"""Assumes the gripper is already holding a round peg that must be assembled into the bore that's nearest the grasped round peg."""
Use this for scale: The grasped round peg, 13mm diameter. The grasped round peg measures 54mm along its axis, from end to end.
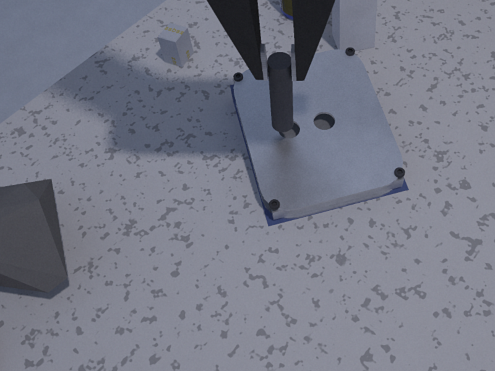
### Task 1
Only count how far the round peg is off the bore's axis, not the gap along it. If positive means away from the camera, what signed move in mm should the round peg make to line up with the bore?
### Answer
+3.6 mm
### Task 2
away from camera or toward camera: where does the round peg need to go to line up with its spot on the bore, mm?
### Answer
away from camera, 3.6 mm
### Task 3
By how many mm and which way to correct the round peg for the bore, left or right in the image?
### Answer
3.7 mm right
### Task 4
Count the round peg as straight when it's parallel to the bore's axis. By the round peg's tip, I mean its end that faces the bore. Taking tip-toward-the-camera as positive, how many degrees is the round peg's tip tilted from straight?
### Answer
6 degrees
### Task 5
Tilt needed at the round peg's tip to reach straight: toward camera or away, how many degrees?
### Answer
Away, 6°
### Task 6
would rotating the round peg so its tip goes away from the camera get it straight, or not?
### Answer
yes
